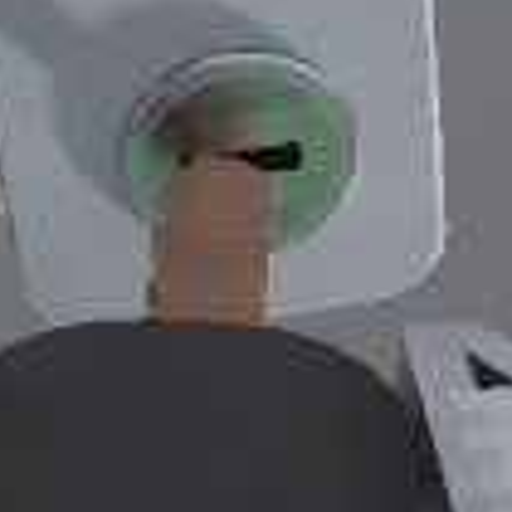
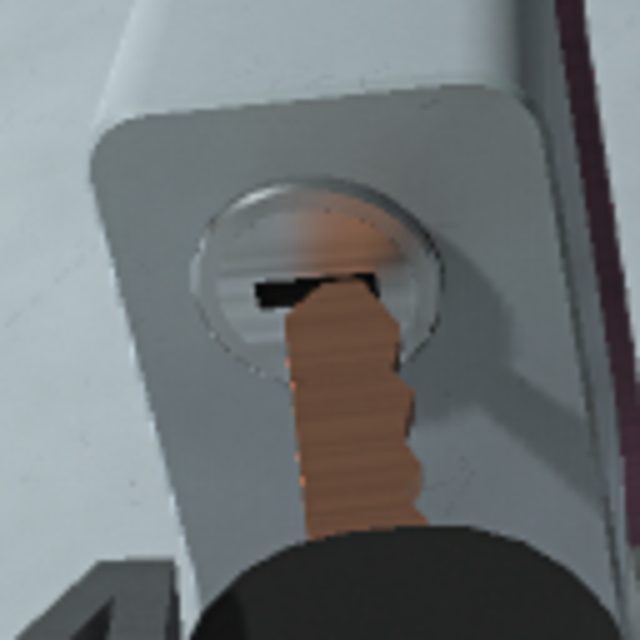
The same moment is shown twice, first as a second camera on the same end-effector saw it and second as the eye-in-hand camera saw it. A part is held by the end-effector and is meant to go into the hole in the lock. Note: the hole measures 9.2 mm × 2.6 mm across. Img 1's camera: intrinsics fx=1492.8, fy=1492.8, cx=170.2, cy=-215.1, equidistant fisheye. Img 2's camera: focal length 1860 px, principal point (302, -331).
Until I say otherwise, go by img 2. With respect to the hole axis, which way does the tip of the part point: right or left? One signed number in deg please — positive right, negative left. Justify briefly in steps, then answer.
Tip at (342, 293)
20 mm back along its center line: (374, 511)
If it were straight, that would be at (319, 501)
The difference has a component of 56.3 px right
At about 15.66 px/mm, that's 56.3 / 15.66 = 3.6 mm
Its tail end leans asin(3.6 / 20) = 10° that way, so its tip points left
=> -10
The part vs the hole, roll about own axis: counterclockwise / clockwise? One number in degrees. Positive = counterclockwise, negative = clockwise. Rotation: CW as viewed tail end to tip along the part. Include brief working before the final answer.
Across its tip, its midline runs from (324, 294) to (360, 291)
Matched to the hole, that would run from (324, 296) to (360, 289)
So it's rolled about 7° clockwise
=> -7
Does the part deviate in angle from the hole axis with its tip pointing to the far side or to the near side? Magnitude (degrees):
1° to the near side
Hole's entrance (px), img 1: (241, 164)
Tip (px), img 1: (217, 170)
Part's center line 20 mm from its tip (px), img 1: (195, 316)
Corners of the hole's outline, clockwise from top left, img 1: (180, 159), (299, 140), (302, 168), (184, 187)
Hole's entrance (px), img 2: (316, 290)
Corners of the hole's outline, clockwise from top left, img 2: (253, 282), (375, 271), (380, 299), (259, 309)
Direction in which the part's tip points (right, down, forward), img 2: [-0.08, -0.40, 0.91]
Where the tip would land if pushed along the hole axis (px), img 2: (342, 289)
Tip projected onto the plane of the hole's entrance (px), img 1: (216, 167)
